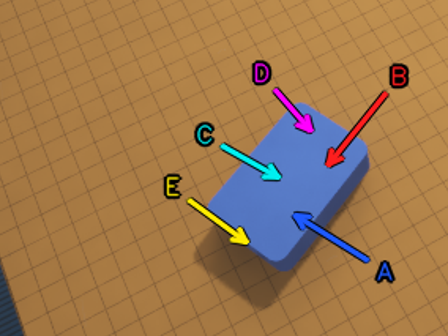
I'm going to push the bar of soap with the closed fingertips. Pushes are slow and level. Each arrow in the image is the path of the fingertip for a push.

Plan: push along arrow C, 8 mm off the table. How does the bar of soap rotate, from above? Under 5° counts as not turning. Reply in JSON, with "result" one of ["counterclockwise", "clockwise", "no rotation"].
{"result": "no rotation"}
